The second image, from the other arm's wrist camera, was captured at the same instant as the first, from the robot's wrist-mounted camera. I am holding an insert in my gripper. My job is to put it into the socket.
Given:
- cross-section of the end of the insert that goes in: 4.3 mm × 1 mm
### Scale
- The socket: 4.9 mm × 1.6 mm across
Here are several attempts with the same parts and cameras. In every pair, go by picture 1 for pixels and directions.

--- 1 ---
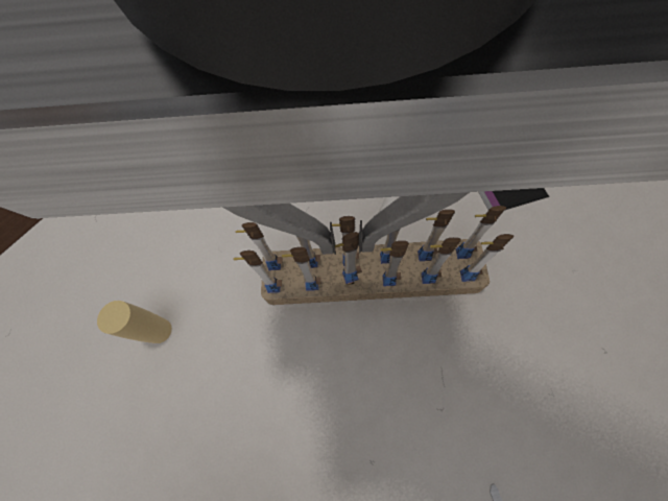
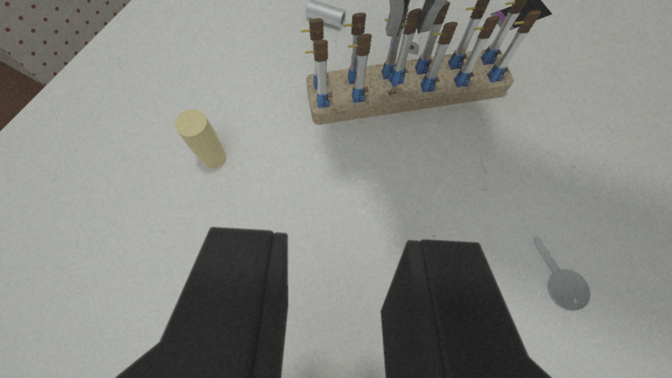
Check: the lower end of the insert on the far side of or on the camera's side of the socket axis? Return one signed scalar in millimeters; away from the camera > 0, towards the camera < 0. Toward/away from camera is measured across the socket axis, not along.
0

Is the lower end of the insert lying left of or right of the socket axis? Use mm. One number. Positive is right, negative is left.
0

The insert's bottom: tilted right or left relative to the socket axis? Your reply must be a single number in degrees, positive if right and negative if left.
-1

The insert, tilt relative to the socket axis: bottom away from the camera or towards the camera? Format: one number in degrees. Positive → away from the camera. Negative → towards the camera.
+1

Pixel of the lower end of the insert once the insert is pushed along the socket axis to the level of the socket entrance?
(350, 282)

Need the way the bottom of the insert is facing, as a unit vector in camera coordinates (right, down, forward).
[0.04, 0.38, 0.93]

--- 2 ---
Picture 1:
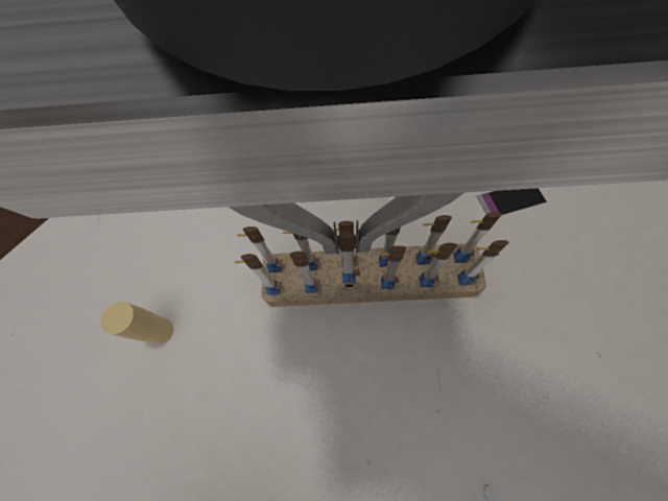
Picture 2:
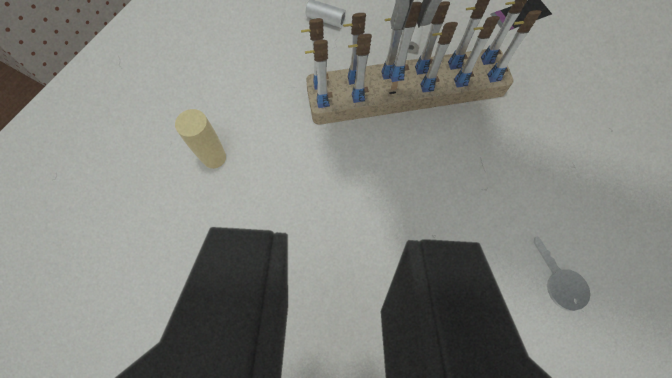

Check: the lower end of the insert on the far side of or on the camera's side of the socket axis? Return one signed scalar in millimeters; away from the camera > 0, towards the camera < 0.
0

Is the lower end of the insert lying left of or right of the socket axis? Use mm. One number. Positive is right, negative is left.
0

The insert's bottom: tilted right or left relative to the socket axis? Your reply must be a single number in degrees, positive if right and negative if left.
0

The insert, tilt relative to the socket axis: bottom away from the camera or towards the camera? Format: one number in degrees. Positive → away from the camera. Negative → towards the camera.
0

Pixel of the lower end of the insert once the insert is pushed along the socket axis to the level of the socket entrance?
(349, 285)

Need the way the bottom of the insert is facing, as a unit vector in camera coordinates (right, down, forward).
[0.06, 0.38, 0.92]

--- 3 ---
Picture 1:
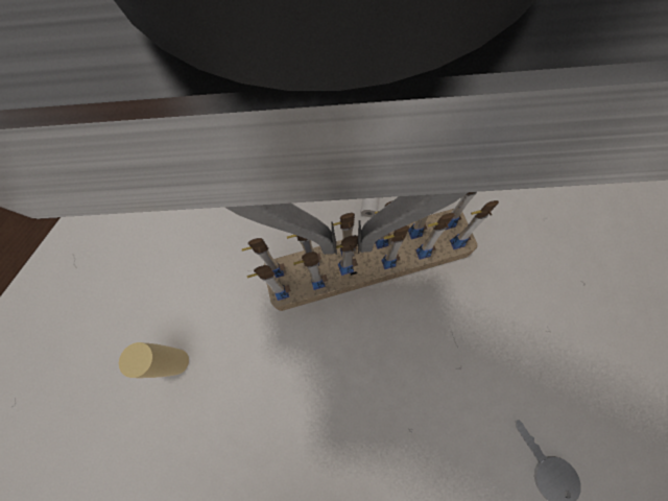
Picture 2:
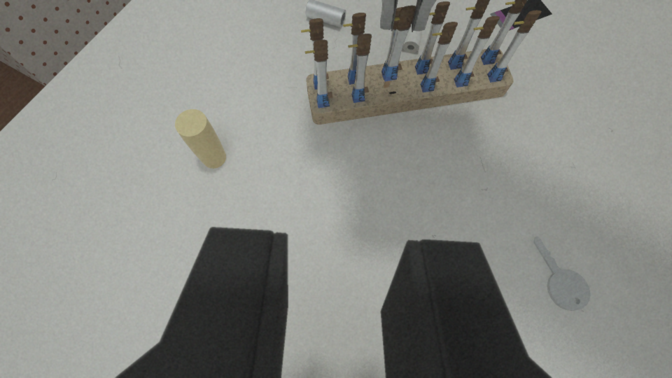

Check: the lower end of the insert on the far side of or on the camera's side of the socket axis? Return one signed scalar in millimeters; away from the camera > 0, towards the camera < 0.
-2

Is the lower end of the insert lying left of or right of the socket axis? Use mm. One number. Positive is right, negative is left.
-6

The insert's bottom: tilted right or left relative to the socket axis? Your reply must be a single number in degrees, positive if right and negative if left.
-2

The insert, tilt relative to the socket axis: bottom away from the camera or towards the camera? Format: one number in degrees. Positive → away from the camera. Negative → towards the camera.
+4

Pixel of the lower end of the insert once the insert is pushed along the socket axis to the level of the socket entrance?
(345, 276)

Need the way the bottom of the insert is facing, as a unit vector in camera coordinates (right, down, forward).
[0.00, 0.27, 0.96]
